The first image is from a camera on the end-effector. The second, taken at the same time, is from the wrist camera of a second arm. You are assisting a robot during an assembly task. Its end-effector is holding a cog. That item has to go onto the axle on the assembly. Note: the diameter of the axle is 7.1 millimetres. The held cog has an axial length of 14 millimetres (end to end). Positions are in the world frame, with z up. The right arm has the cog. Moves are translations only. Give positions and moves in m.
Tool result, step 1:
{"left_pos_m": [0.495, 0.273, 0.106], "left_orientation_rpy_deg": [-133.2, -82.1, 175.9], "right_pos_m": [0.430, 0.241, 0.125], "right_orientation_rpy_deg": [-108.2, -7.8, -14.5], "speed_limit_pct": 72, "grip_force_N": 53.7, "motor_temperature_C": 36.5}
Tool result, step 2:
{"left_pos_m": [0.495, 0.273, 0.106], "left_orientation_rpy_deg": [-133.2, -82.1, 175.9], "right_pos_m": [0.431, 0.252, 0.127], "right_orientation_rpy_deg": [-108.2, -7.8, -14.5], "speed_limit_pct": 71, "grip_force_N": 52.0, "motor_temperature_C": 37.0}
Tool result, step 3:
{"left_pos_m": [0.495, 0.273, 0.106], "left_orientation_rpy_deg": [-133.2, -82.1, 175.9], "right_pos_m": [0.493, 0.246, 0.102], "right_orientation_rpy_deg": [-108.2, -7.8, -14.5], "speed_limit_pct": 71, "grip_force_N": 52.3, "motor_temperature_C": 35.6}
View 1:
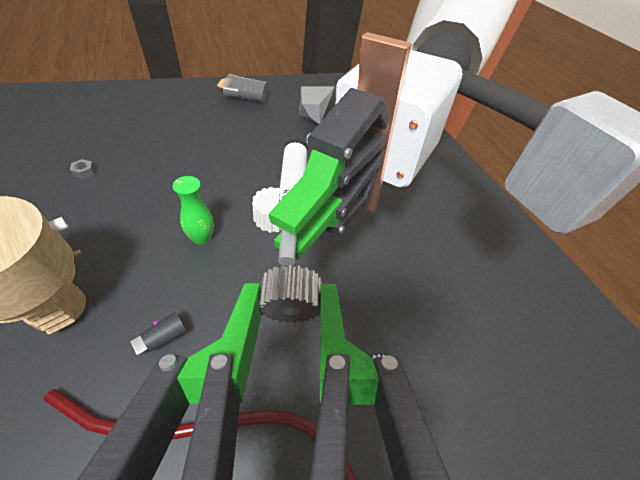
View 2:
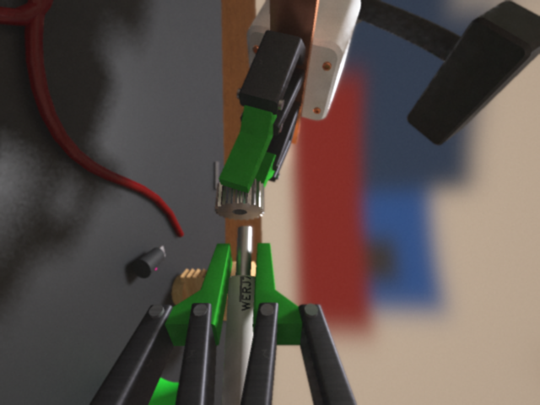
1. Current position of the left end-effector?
[0.495, 0.273, 0.106]

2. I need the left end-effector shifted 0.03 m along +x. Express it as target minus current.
[0.030, 0.000, 0.000]
